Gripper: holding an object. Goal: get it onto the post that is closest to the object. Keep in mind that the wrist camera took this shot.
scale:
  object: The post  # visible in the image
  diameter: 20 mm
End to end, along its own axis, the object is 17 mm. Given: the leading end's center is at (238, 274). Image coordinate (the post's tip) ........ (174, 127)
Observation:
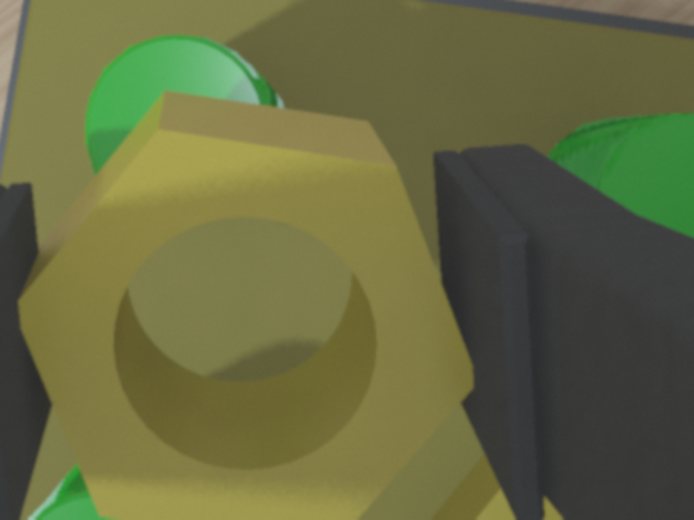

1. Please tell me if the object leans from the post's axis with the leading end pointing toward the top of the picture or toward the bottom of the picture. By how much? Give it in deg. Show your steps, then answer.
Leading end at (238, 274)
10 mm back along its center line: (242, 313)
If it were straight, that would be at (228, 286)
The difference has a component of 27.0 px toward the bottom of the picture
At about 12.1 px/mm, that's 27.0 / 12.1 = 2.2 mm
Its rear end leans asin(2.2 / 10) = 13° that way, so its leading end points toward the top of the picture
Answer: Up, 13 degrees
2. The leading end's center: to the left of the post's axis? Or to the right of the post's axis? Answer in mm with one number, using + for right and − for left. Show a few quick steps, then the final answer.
Leading end at (238, 274), post at (174, 127)
Gap along the axis ≈ 11.3 mm
Pushed straight on, it lands at (248, 262)
Its miss has a component of 72.7 px right
Scale that way ≈ 9.75 px/mm
Offset = 72.7 / 9.75 = 7.5 mm
Answer: 7.5
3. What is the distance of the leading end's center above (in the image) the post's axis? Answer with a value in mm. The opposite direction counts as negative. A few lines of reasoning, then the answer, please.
Leading end at (238, 274), post at (174, 127)
Gap along the axis ≈ 11.3 mm
Pushed straight on, it lands at (248, 262)
Its miss has a component of 135.3 px toward the bottom of the picture
Scale that way ≈ 9.9 px/mm
Offset = 135.3 / 9.9 = 13.7 mm
Answer: -13.7
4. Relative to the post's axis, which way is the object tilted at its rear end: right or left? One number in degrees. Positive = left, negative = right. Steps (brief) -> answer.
Leading end at (238, 274)
10 mm back along its center line: (242, 313)
If it were straight, that would be at (228, 286)
The difference has a component of 12.6 px right
At about 11.86 px/mm, that's 12.6 / 11.86 = 1.1 mm
Its rear end leans asin(1.1 / 10) = 6° that way, so its leading end points left
Answer: -6
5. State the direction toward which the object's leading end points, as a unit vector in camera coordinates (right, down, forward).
[0.04, -0.12, 0.99]
